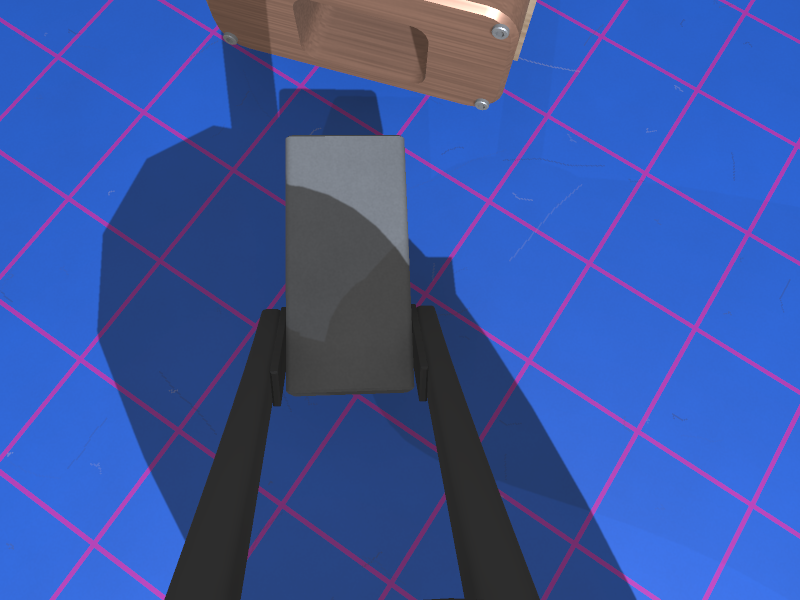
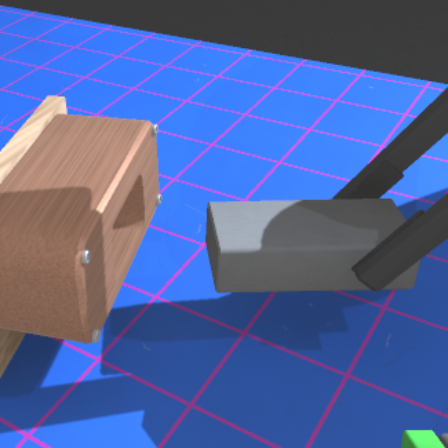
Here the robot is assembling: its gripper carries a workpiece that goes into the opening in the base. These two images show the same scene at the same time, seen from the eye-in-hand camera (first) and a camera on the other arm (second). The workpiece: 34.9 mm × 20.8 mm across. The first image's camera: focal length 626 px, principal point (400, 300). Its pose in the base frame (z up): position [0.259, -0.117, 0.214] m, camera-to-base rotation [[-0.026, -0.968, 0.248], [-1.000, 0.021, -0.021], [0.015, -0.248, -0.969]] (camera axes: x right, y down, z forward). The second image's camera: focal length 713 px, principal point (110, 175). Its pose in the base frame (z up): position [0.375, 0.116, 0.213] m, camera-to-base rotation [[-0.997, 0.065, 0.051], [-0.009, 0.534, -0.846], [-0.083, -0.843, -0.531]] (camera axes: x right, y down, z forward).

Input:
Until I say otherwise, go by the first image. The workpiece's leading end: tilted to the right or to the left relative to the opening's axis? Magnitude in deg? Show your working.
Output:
Leading end at (345, 149)
50 mm back along its center line: (349, 309)
If it were straight, that would be at (294, 300)
The difference has a component of 54.7 px to the right
At about 3.46 px/mm, that's 54.7 / 3.46 = 15.8 mm
Its rear end leans asin(15.8 / 50) = 18° that way, so its leading end points to the left
=> Left, 18°
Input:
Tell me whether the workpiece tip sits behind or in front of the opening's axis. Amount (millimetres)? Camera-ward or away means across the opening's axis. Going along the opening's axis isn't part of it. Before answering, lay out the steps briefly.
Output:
The first image: leading end at (345, 149), opening at (361, 44)
The second image: leading end at (211, 245), opening at (129, 226)
Let g be the gap along the axis, d the offset away from the first image's camera, and s the offset to the right in the first image
s ≈ 5.9 mm
In the first image it looks 29.8 mm out along the axis: 0.83 g + 0.56 d - 0.01 s = 29.8
In the second image it looks 3.4 mm across the axis (down is positive): 0.91 d - 0.41 s = 3.4
Solving: g = 31.7 mm, d = 6.4 mm
=> Behind, 6.4 mm
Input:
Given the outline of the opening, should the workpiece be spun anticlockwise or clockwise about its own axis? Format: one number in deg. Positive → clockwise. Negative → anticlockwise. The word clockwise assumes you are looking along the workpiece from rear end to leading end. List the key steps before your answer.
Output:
Across its leading end, its midline runs from (290, 149) to (400, 149)
Matched to the opening, that would run from (291, 150) to (400, 147)
So it's rolled about 4° clockwise
=> -4
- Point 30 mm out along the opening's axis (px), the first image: (332, 128)
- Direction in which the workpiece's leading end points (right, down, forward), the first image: [-0.04, -0.98, 0.19]
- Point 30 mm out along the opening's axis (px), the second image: (204, 236)
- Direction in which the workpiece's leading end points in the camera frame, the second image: [-1.00, 0.02, 0.01]
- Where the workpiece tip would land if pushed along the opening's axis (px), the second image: (133, 235)
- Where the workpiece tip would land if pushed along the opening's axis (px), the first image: (375, 62)
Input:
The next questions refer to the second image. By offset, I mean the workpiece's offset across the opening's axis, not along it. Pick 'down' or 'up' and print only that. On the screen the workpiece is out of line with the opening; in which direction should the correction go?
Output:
up
